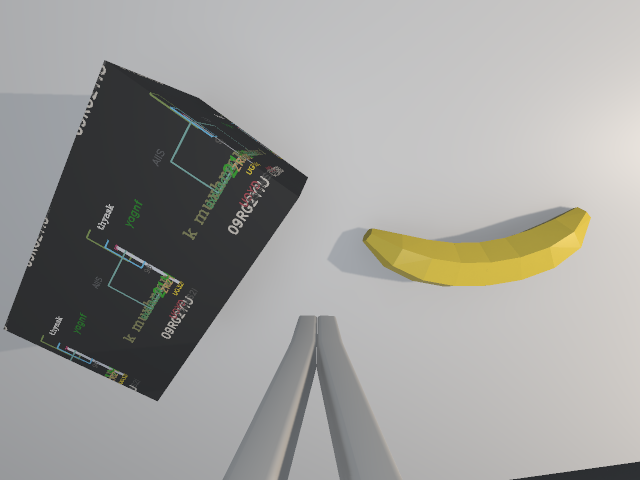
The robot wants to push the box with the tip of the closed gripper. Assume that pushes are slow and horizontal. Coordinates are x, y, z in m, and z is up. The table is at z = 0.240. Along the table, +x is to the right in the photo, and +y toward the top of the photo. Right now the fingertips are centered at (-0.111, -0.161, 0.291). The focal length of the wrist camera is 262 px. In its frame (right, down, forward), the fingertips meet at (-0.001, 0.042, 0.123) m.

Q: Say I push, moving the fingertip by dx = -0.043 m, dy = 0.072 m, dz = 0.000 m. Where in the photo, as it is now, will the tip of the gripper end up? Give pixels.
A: (201, 171)

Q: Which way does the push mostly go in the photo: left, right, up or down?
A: up

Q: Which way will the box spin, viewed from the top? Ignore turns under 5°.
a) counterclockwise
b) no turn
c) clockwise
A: a
